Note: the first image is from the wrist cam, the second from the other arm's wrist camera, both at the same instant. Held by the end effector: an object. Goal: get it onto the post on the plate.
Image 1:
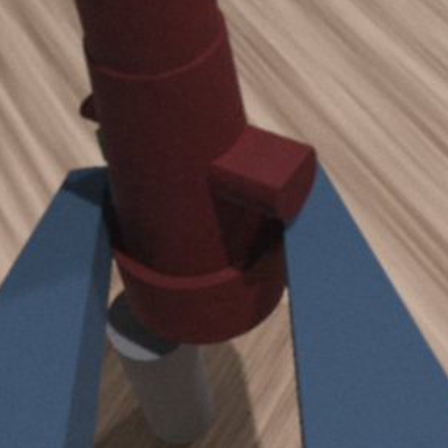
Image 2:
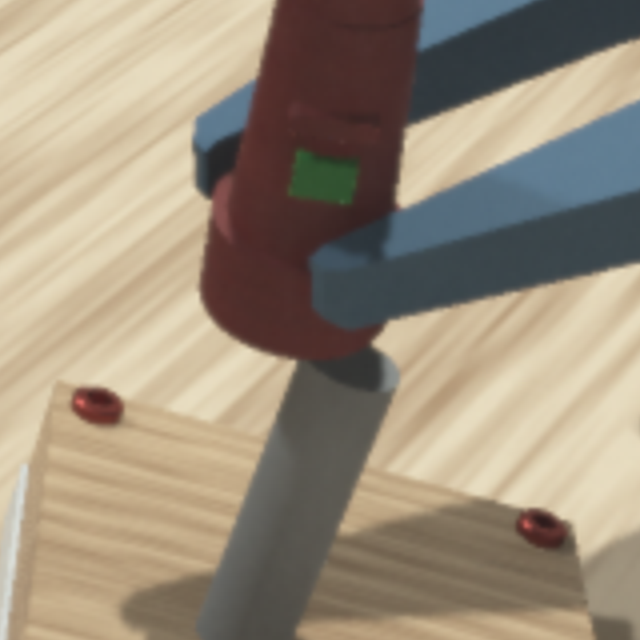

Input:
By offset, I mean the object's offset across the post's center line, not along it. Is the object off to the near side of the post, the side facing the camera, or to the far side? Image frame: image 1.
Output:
far

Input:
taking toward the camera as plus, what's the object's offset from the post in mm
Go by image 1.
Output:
-1.9 mm

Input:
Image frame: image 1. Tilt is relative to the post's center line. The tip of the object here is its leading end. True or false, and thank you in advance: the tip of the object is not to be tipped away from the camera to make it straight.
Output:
False

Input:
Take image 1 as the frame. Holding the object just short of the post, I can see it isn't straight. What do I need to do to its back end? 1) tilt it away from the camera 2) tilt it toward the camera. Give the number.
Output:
2

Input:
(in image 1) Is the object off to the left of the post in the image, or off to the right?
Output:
It's off to the right.

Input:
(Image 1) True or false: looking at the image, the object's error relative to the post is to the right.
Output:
True

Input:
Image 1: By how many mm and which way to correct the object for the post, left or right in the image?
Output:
8.7 mm left
